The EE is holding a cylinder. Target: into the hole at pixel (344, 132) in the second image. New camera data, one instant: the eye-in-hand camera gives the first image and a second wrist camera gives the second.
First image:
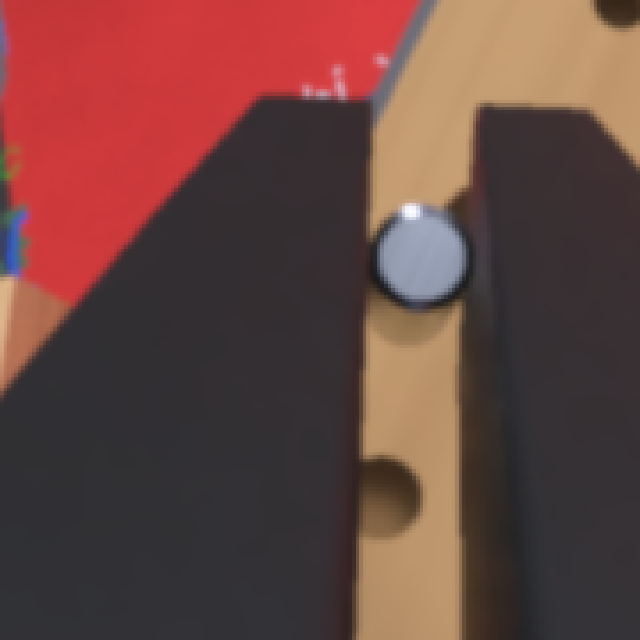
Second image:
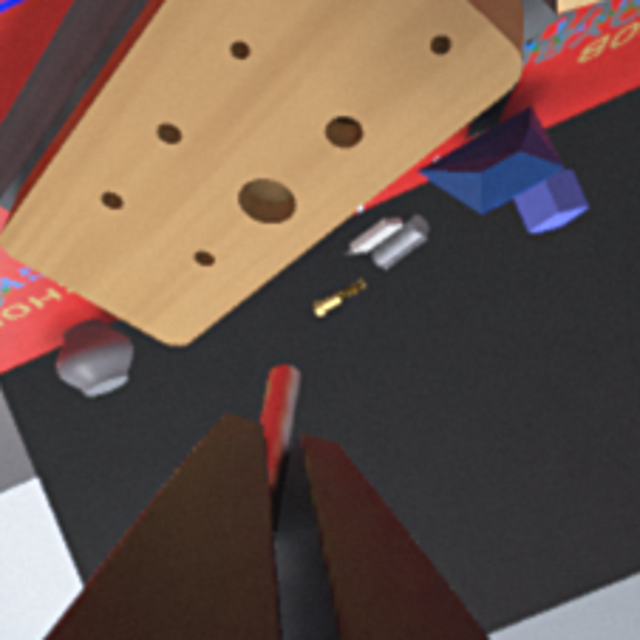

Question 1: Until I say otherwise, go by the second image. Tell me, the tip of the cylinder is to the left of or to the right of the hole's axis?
left

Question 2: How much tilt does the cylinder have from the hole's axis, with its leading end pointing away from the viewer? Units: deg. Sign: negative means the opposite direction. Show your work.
If it were straight, the cylinder would be seen about 55° from end-on
It's seen about 55° from end-on
Its tail end leans 55 - 55 = 0°
Answer: 0

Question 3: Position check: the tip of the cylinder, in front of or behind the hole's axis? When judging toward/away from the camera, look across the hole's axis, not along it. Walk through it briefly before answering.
Leading end at (286, 373), hole at (344, 132)
Gap along the axis ≈ 42.7 mm
Pushed straight in, it lands at (320, 183)
Its miss has a component of 53.7 px away from the viewer
Scale that way ≈ 4.57 px/mm
Offset = 53.7 / 4.57 = 11.8 mm
Answer: behind
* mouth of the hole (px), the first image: (381, 498)
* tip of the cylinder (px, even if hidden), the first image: (407, 304)
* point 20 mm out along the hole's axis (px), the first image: (384, 498)
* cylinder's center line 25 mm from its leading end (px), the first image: (419, 266)
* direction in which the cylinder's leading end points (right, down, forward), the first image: [-0.03, 0.08, 1.00]
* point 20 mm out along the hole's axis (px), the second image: (329, 218)
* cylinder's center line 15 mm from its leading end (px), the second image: (272, 453)
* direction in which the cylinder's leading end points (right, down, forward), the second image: [0.16, -0.88, 0.45]
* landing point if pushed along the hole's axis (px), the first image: (394, 345)
